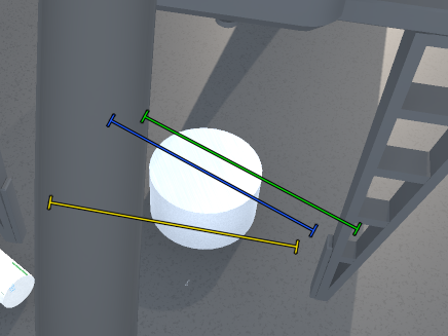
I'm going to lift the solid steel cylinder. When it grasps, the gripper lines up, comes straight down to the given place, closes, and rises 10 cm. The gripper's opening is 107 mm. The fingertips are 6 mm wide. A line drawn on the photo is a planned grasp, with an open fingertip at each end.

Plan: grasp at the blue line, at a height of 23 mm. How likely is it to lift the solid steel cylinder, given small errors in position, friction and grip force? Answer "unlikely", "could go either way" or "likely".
likely
